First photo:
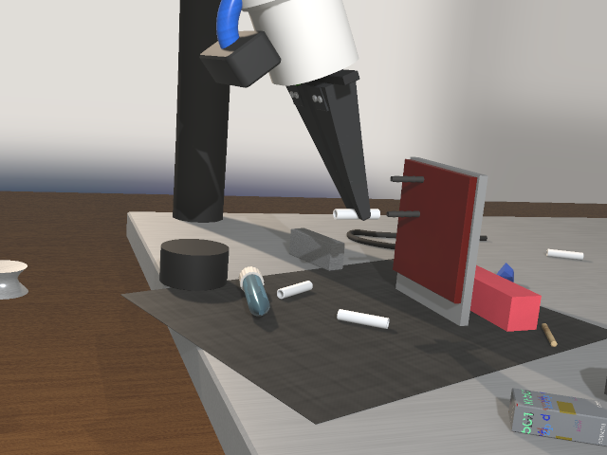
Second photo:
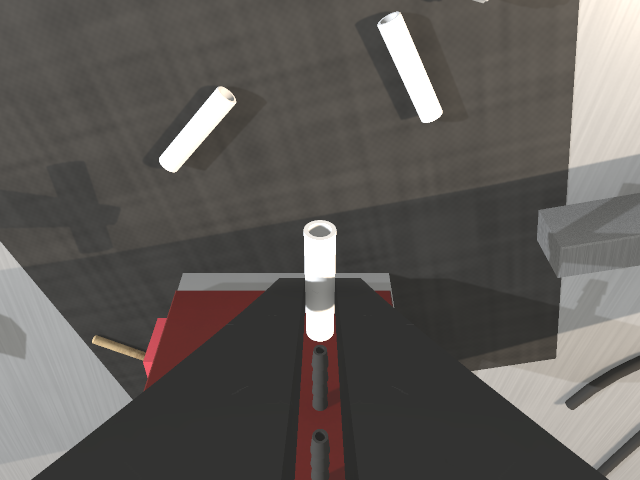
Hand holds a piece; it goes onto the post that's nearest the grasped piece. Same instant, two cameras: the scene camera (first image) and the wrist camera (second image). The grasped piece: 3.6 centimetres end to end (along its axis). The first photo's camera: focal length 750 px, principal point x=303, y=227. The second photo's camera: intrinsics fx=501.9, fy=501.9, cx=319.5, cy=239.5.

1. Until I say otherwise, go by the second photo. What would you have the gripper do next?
It's lined up and straight, so push it straight on.

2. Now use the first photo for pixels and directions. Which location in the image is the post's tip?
x=387, y=214

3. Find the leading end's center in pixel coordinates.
x=378, y=214

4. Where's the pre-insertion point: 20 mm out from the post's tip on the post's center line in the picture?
x=364, y=214

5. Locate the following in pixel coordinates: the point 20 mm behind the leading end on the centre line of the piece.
x=354, y=214

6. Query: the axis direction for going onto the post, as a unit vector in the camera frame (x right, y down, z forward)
[0.91, -0.01, 0.41]

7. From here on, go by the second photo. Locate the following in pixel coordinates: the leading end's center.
x=320, y=331

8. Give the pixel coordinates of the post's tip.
x=320, y=350

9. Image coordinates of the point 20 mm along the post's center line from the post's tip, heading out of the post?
x=320, y=301

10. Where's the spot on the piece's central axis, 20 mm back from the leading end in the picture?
x=319, y=278

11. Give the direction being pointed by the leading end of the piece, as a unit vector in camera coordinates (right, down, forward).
[0.00, 0.78, 0.62]

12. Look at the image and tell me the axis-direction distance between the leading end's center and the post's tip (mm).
8.3

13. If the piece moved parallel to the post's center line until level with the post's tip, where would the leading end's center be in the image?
x=320, y=350

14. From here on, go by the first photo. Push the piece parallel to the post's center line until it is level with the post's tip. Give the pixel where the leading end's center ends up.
x=387, y=214

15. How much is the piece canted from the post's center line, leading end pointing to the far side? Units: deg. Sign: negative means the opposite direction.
0
